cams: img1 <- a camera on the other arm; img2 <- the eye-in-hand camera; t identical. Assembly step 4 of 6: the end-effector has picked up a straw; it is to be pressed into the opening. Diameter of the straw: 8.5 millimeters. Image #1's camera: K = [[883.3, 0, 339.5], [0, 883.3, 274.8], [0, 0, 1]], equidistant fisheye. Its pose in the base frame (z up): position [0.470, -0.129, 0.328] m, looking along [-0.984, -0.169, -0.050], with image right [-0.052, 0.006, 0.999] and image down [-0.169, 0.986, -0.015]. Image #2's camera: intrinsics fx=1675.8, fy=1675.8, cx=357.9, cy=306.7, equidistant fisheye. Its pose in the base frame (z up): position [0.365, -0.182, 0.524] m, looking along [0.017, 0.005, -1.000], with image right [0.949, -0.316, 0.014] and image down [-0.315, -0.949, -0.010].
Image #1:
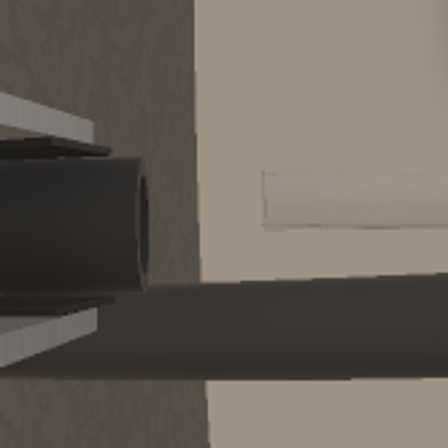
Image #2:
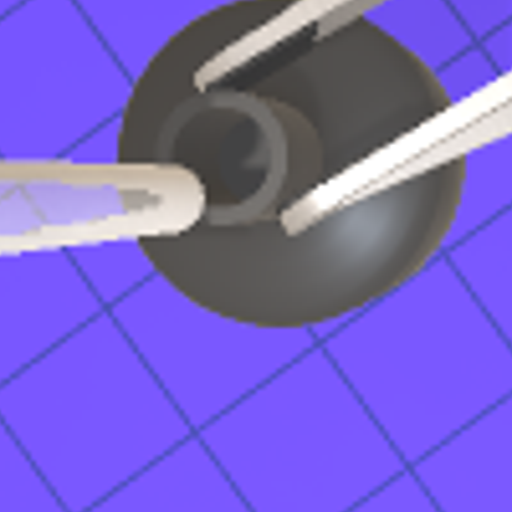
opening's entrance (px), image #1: [143, 225]
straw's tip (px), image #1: [264, 200]
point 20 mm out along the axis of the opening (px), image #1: [290, 222]
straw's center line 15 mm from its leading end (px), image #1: [368, 199]
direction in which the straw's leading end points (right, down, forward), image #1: [-0.99, 0.02, -0.12]
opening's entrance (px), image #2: [220, 157]
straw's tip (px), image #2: [171, 199]
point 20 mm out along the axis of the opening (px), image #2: [186, 155]
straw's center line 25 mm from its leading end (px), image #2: [117, 201]
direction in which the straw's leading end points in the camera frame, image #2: [0.14, -0.07, 0.99]
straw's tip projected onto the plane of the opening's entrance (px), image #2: [200, 197]
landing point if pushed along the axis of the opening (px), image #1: [147, 202]
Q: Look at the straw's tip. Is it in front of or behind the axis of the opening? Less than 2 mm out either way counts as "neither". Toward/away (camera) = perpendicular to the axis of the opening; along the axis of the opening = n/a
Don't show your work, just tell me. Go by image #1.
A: behind
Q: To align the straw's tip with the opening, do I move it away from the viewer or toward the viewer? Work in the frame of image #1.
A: toward
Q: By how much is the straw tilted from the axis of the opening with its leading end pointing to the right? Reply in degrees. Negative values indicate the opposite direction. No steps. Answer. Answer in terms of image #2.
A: 0
